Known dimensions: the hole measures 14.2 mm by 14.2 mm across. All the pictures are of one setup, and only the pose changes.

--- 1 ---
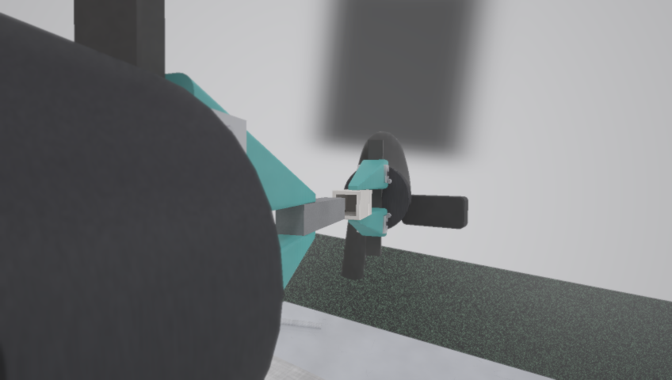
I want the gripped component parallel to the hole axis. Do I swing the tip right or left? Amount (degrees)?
0.0°

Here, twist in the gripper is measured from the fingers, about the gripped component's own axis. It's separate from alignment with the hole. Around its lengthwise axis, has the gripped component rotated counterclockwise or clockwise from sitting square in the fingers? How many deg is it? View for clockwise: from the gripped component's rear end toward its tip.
0.0°

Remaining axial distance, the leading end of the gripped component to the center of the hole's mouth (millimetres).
Hard to tell when looking along the axis: probably 17 to 40 mm. A side view would help.

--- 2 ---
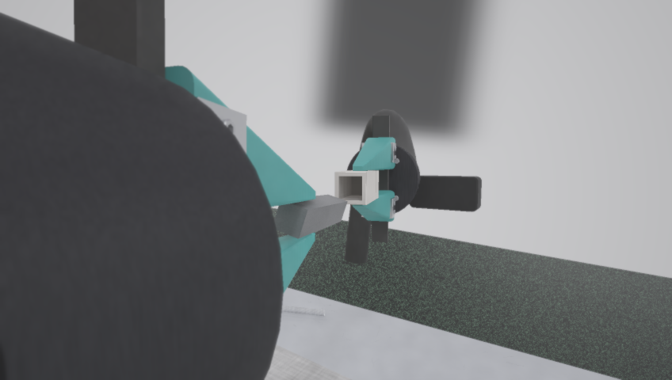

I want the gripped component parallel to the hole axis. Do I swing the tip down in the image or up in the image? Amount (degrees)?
2.9° up

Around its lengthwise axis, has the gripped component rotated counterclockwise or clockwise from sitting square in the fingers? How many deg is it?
17.4° clockwise

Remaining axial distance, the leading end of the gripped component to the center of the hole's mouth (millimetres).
Hard to tell when looking along the axis: probably 0 to 14 mm. A side view would help.

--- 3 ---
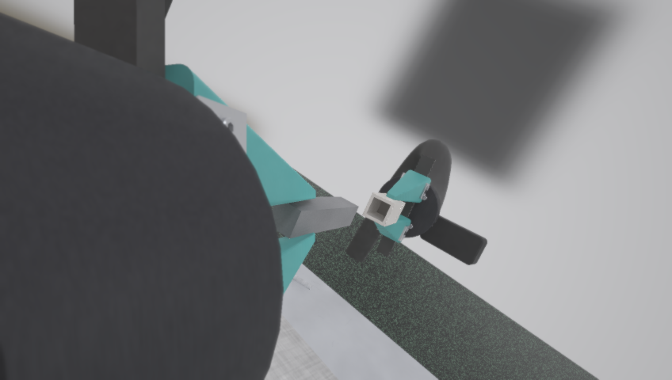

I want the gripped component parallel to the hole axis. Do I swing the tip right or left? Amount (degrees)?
3.0° left

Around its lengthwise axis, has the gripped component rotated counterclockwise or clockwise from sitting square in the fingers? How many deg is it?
24.6° clockwise

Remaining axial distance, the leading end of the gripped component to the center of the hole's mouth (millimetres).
Hard to tell when looking along the axis: probably 50 to 76 mm. A side view would help.

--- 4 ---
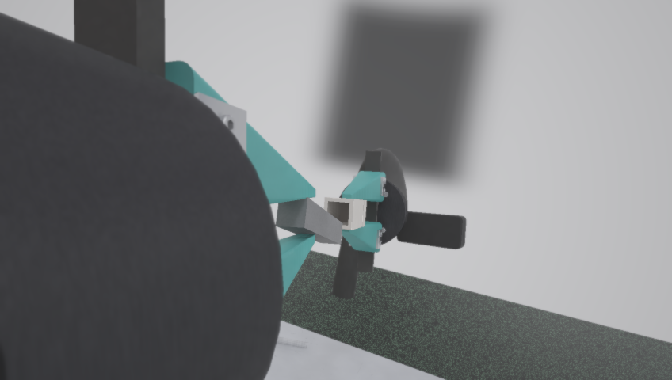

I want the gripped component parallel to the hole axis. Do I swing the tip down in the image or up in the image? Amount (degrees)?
11.5° up

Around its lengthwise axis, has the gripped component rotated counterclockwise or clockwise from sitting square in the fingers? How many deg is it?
0.2° clockwise

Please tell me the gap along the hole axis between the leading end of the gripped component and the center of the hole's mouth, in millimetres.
13

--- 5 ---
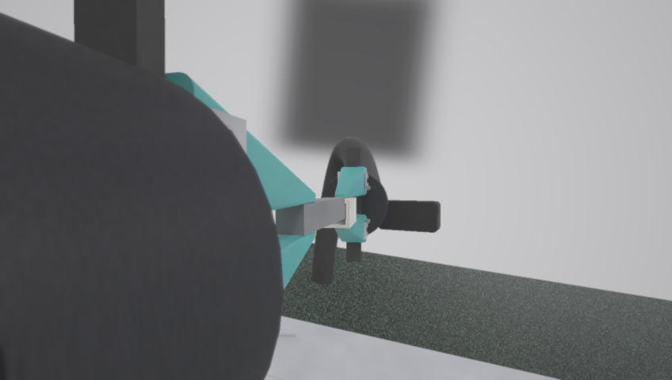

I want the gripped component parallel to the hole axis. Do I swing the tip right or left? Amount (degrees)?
6.8° left

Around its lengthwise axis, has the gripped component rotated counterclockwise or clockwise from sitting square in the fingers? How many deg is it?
1.5° counterclockwise

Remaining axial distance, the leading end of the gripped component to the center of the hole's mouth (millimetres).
Hard to tell when looking along the axis: probably 17 to 40 mm. A side view would help.

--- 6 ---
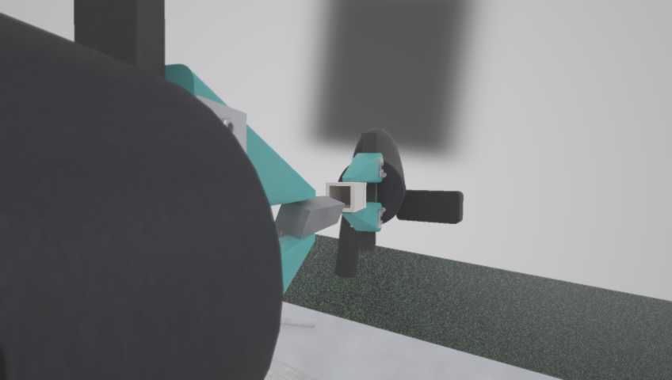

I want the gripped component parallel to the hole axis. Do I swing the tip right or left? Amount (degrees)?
1.0° right

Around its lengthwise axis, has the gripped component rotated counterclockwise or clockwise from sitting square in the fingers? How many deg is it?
20.6° clockwise

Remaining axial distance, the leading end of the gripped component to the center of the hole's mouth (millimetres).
Hard to tell when looking along the axis: probably 8 to 31 mm. A side view would help.

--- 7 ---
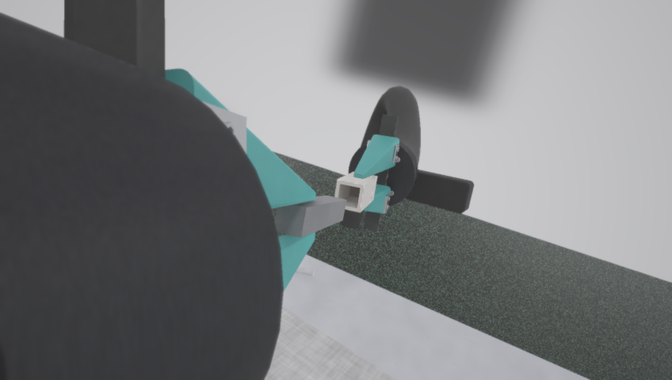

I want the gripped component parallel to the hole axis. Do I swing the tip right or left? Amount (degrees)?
1.6° right

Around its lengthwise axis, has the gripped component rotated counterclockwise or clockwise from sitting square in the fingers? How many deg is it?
10.6° clockwise

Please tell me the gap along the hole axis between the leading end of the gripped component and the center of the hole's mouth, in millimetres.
28

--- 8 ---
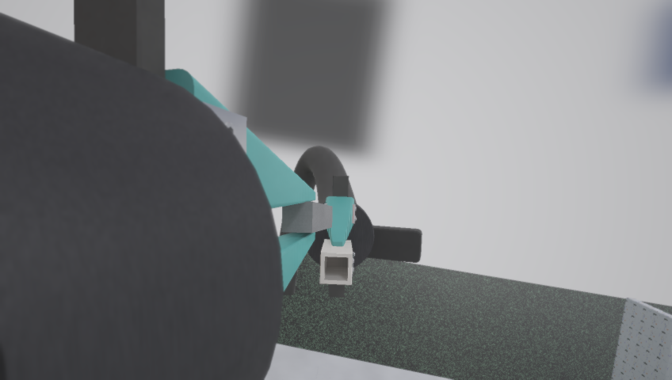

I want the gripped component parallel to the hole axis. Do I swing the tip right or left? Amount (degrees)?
5.3° left

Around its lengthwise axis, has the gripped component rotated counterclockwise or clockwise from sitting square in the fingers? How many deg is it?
0.3° counterclockwise

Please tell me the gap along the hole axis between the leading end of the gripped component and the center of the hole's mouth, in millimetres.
1
